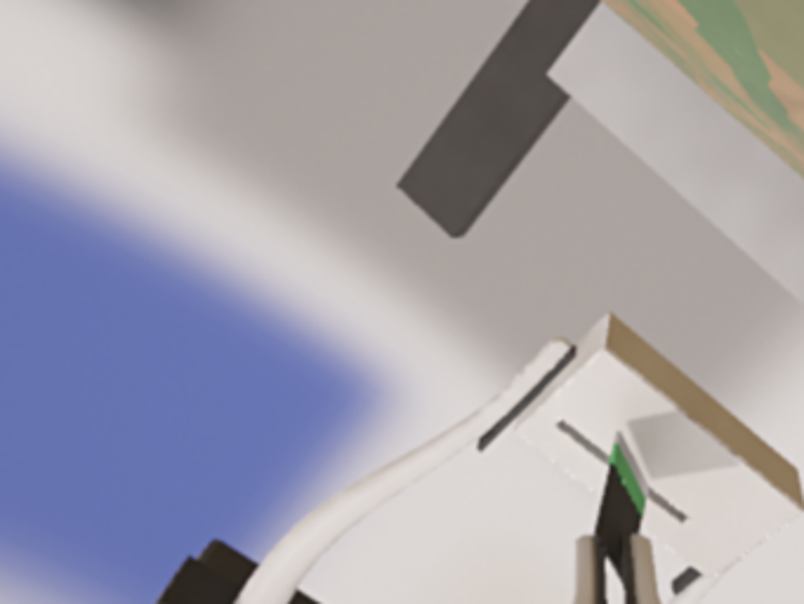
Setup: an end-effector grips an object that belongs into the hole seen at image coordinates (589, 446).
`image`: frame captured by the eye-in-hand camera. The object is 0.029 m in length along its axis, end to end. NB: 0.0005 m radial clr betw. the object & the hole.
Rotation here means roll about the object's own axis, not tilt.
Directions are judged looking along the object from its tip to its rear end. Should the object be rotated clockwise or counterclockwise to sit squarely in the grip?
Counterclockwise
